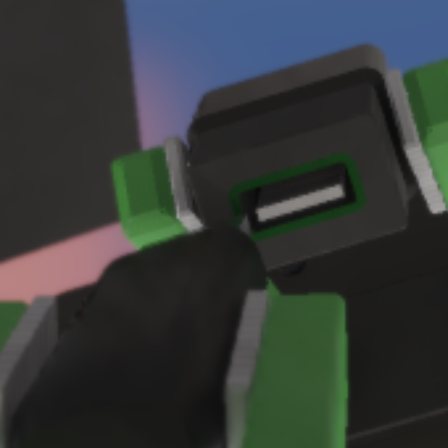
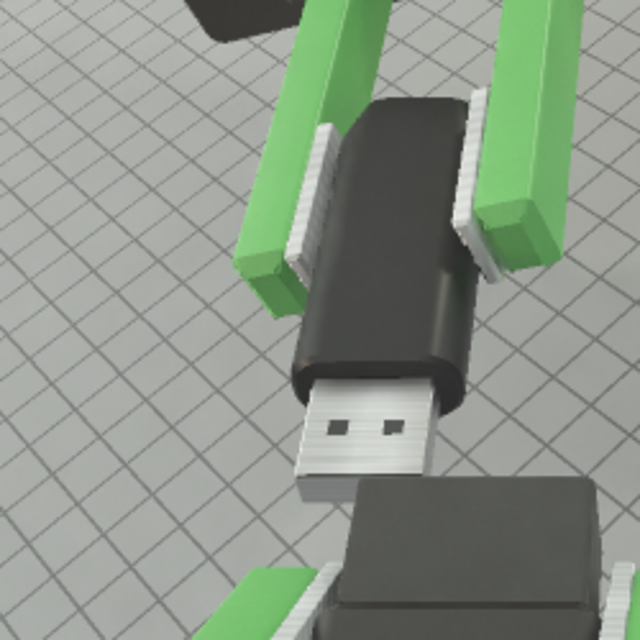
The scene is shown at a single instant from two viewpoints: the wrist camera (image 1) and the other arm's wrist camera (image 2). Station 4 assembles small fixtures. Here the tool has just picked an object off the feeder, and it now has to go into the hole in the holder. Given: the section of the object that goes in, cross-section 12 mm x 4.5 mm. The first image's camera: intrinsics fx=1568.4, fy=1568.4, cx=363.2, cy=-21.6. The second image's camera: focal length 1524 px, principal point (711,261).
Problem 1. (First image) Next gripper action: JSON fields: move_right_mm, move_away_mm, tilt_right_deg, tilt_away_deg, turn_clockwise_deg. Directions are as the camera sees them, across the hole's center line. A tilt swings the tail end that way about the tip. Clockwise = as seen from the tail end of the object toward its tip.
{"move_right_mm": 9.1, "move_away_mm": -7.4, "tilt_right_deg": 2, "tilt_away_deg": 1, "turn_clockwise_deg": 1}
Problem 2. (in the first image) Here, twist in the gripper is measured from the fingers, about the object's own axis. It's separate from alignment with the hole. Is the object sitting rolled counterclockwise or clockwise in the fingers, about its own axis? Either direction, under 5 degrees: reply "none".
Counterclockwise
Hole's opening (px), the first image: (297,197)
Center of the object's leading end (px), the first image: (200,248)
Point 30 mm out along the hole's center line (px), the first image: (283,298)
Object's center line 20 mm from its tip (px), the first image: (171,311)
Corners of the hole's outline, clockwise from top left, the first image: (236,193), (344,160), (358,201), (250,234)
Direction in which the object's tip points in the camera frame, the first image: [0.03, -0.13, 0.99]
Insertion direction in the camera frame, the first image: [0.00, -0.17, 0.99]
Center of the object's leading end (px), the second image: (361,490)
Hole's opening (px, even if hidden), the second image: (484,515)
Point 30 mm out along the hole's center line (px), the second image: (512,275)
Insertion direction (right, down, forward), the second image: [0.00, 0.75, -0.66]
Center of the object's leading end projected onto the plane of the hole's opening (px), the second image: (358,504)
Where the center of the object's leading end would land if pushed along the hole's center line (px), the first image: (201,243)
